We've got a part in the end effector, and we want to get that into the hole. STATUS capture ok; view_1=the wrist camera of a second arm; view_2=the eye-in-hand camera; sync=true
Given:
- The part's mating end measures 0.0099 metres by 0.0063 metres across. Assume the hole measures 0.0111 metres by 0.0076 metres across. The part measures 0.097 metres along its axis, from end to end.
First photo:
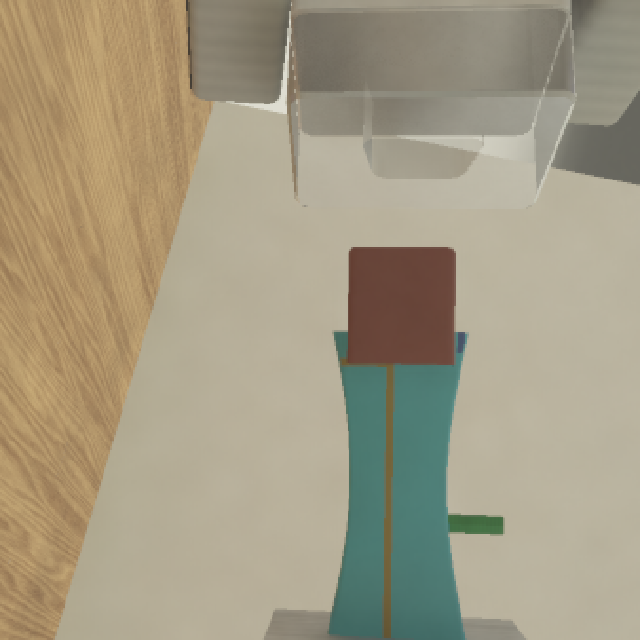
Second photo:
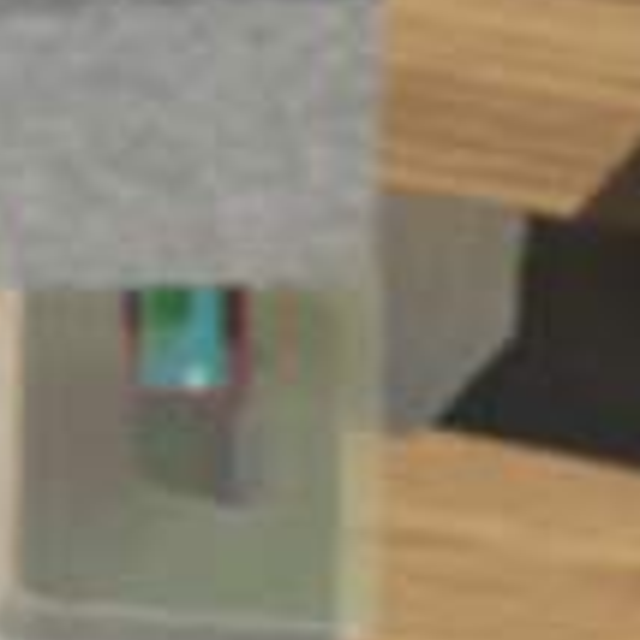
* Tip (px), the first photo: (400, 252)
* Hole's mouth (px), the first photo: (420, 158)
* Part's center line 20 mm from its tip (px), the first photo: (397, 461)
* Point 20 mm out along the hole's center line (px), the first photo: (420, 355)
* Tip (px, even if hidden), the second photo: (190, 332)
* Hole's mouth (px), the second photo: (201, 417)
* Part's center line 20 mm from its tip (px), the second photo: (177, 185)
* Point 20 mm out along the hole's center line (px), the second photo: (294, 287)
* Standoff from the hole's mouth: 9 mm
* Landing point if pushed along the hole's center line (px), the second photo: (155, 386)
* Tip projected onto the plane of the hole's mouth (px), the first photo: (401, 172)
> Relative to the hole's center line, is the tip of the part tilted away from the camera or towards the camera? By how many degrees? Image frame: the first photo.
15.3 degrees towards
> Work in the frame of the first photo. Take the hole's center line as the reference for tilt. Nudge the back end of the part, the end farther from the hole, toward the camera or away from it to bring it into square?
Toward the camera
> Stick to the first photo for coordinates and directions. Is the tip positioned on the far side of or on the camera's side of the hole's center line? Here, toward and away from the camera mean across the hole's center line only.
Far side
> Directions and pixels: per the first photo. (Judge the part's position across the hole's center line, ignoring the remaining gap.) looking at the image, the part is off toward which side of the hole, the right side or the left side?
the left side
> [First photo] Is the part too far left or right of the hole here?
left
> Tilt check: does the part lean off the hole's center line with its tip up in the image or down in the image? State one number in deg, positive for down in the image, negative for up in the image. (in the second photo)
0.8
